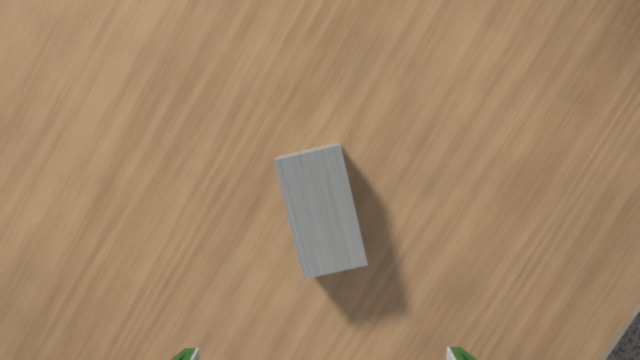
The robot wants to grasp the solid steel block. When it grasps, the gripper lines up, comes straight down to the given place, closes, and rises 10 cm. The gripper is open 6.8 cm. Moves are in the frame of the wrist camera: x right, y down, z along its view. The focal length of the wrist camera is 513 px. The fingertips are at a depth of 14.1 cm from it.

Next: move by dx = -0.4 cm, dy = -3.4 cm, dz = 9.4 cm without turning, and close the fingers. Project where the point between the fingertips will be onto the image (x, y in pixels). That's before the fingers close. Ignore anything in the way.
(313, 211)

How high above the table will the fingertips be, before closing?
3.4 cm

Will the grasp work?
No
